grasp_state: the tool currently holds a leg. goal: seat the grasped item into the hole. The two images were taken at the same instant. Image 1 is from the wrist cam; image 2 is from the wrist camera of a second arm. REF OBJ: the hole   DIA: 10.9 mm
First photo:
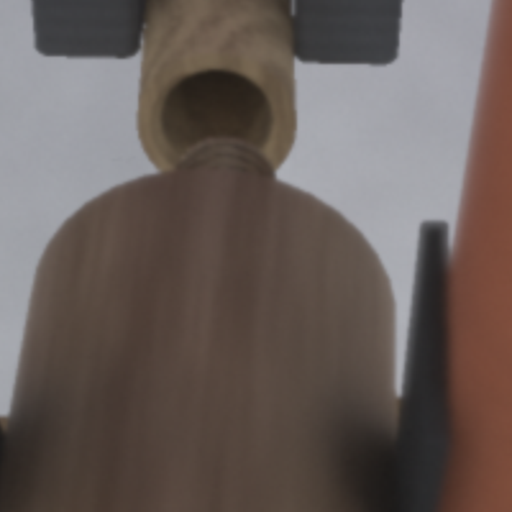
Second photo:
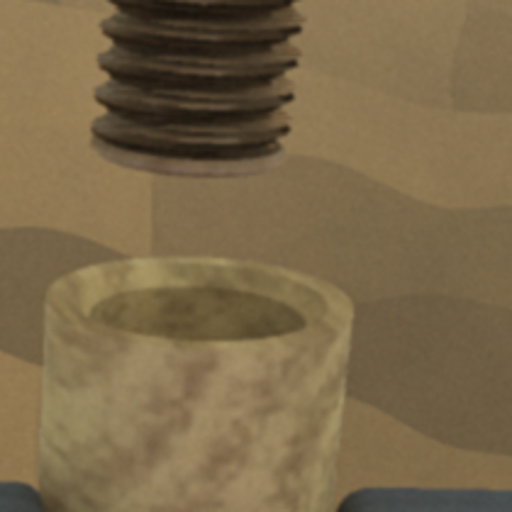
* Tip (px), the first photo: [225, 179]
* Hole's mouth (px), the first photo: [216, 125]
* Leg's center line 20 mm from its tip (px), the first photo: [213, 320]
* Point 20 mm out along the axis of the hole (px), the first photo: [214, 255]
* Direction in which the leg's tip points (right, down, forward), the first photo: [0.04, -0.77, 0.64]
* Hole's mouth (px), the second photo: [198, 300]
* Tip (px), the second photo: [186, 155]
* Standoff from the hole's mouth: 7.0 mm
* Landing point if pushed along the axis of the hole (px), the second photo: [177, 293]
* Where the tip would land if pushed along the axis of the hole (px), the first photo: [226, 136]
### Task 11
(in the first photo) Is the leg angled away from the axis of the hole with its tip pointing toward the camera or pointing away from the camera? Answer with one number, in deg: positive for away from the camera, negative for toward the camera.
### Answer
-1
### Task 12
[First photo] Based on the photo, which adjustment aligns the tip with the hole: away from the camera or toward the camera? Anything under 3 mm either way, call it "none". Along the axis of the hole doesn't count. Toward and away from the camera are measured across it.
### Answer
none
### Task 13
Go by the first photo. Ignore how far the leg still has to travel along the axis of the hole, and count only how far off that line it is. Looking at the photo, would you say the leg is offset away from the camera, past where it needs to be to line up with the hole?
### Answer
Yes
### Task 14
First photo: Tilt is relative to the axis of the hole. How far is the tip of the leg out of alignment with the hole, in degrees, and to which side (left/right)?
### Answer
3 degrees, right
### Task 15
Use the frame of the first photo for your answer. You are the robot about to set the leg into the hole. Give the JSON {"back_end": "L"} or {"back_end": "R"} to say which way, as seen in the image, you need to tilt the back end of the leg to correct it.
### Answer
{"back_end": "R"}
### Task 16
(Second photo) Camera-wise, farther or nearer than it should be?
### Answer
Farther
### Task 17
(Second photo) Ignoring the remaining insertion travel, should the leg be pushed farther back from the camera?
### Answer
No.
